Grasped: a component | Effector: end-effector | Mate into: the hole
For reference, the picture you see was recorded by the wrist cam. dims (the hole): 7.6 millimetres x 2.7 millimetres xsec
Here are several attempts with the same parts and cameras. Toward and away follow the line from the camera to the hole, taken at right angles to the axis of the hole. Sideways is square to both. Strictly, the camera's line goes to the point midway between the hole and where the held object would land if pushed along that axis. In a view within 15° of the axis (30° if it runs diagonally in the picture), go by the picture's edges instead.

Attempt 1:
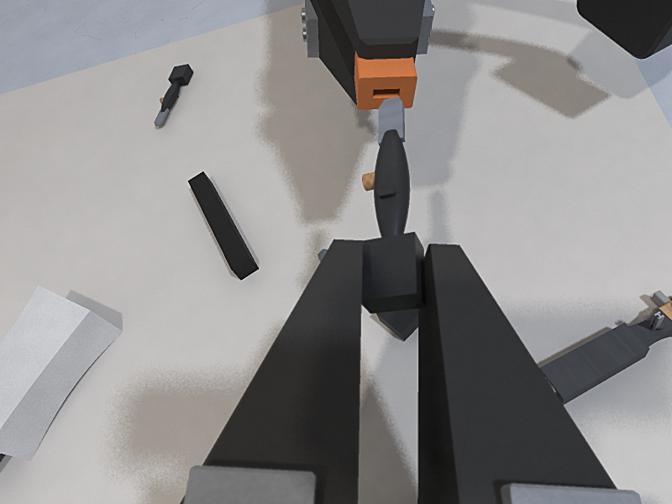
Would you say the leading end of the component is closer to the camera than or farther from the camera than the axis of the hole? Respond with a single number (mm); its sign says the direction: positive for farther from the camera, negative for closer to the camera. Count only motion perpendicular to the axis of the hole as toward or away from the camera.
-3.9

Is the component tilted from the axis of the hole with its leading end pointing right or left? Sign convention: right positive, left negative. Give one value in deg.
6

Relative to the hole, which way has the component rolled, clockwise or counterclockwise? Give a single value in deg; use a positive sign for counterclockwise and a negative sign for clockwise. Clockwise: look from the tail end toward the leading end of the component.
24

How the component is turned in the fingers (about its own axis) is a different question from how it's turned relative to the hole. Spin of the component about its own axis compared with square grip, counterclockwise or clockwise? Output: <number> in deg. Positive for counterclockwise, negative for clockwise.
24

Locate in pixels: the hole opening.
(386, 93)

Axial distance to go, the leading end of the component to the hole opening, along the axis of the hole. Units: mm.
7.0 mm

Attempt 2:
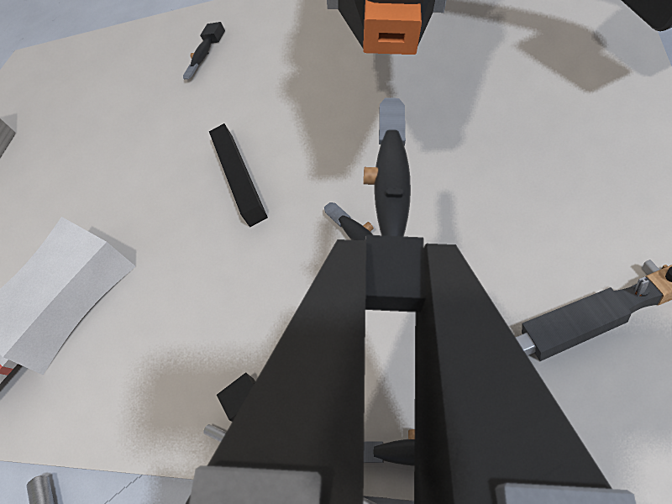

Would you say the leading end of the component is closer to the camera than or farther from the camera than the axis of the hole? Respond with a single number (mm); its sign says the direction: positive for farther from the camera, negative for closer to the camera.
0.0

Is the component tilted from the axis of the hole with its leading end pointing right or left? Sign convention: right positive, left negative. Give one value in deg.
0

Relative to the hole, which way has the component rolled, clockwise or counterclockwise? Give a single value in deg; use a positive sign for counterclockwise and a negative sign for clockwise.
0

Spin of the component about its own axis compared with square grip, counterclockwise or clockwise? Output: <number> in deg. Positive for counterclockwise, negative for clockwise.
0

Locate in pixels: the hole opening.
(391, 37)

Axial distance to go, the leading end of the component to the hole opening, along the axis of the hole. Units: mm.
25.5 mm

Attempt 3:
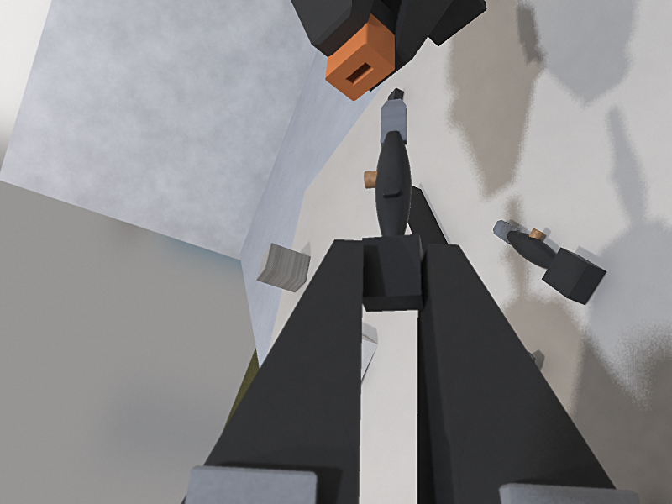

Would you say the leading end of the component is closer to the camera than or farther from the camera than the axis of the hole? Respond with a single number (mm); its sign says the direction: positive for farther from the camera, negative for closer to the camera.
3.9

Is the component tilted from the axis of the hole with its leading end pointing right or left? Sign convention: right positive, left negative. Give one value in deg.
0

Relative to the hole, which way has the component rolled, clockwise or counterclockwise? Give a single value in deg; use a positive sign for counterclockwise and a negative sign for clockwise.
-34

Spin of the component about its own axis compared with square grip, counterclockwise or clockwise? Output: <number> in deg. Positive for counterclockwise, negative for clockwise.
14

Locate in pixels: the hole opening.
(359, 74)

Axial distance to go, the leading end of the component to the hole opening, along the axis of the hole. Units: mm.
6.0 mm

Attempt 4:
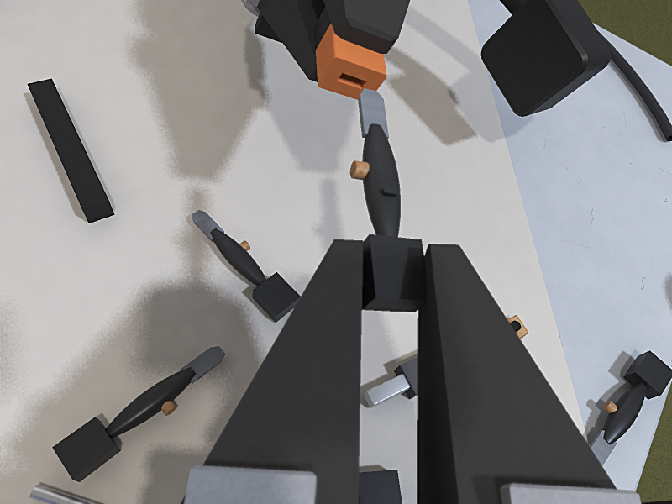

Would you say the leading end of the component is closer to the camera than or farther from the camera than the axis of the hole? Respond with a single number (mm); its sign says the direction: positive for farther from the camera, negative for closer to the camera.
-2.7

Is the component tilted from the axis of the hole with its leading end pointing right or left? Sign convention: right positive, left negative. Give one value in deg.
0

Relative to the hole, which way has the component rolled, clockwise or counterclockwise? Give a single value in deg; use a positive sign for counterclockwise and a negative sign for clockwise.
8

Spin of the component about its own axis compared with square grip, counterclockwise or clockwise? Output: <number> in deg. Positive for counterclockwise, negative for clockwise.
-19

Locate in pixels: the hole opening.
(352, 81)

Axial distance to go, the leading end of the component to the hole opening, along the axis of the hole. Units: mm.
7.0 mm

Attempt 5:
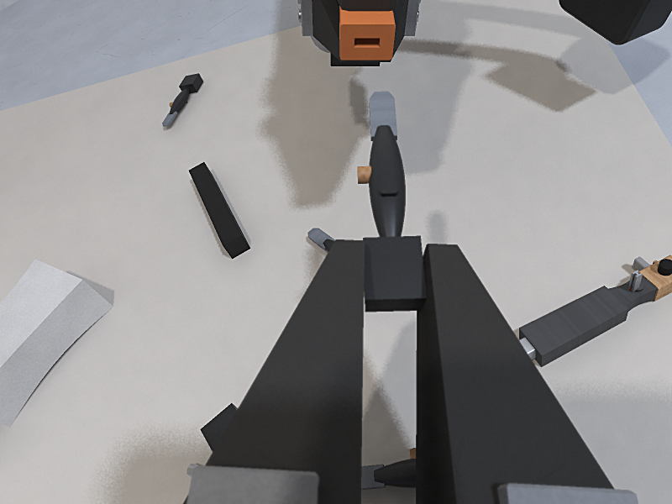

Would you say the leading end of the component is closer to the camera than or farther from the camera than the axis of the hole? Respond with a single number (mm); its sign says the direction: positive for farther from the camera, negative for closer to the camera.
-1.4

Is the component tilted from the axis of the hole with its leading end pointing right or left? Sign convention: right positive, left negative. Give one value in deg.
2

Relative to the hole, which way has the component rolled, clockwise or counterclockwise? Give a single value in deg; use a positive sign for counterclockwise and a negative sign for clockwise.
4

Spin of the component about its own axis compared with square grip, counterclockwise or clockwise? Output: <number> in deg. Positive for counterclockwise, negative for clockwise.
3

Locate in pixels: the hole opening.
(367, 42)

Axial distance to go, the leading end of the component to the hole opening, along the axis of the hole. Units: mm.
27.6 mm

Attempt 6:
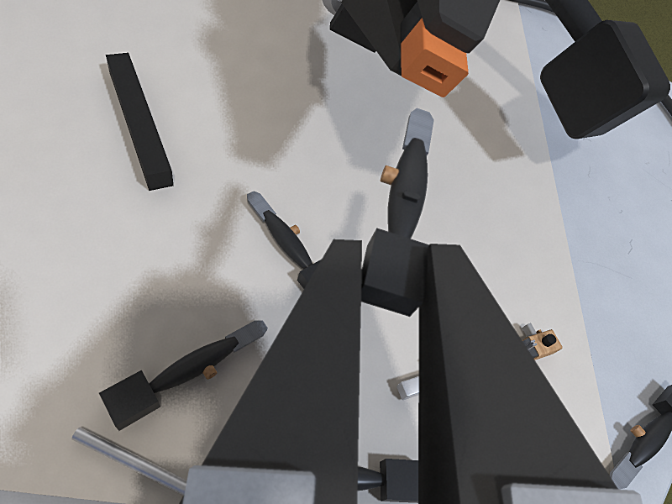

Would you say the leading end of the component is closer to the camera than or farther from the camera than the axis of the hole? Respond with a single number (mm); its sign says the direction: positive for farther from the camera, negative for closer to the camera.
-1.6

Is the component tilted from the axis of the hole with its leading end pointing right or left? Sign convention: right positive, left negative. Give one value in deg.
8

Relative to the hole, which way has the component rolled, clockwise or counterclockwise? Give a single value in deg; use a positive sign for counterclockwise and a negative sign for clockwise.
16

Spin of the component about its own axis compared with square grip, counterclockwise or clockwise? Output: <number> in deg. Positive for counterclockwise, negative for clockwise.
-13

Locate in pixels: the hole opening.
(434, 74)

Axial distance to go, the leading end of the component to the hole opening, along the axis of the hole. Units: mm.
15.4 mm

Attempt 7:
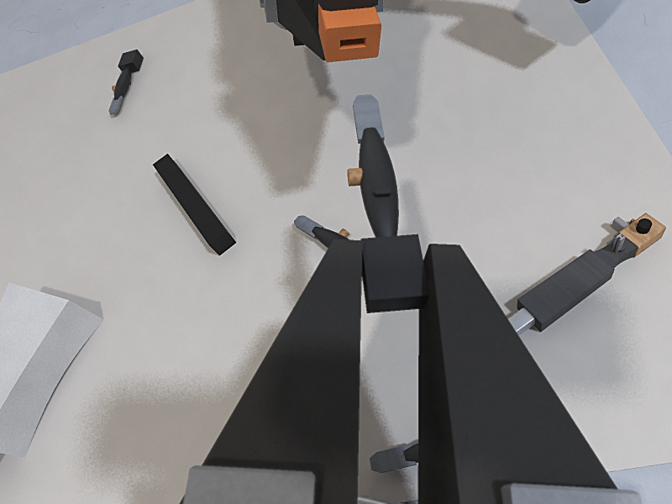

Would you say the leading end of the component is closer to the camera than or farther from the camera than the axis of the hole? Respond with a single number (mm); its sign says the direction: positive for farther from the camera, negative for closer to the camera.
-1.5

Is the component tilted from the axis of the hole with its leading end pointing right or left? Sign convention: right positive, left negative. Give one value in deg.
5

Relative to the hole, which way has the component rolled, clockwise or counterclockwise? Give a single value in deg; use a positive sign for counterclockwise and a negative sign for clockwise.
1

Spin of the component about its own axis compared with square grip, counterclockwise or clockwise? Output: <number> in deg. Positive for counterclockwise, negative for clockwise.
0

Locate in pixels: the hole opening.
(352, 43)

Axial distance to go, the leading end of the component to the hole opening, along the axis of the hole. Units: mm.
23.2 mm

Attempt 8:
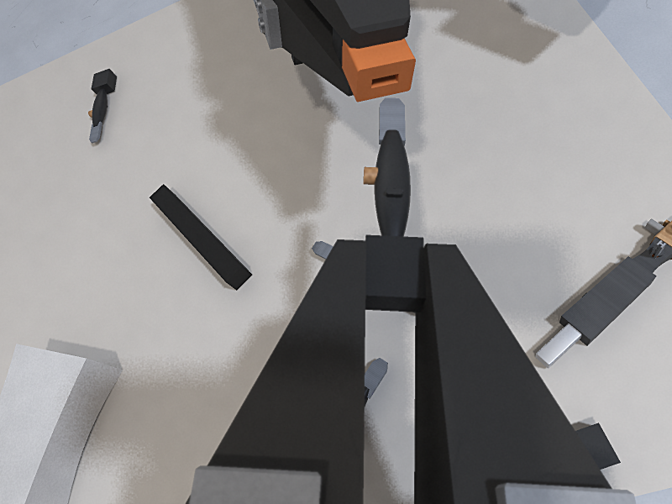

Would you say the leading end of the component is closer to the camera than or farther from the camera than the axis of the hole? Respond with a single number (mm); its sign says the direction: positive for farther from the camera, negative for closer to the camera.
1.3

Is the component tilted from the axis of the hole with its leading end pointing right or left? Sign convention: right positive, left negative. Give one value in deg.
17

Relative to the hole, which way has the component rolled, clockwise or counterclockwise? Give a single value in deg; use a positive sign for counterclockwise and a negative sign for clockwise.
0

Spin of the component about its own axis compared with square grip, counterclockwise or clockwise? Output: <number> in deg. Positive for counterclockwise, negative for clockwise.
0

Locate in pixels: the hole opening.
(385, 80)

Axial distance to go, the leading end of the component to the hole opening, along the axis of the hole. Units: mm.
5.6 mm
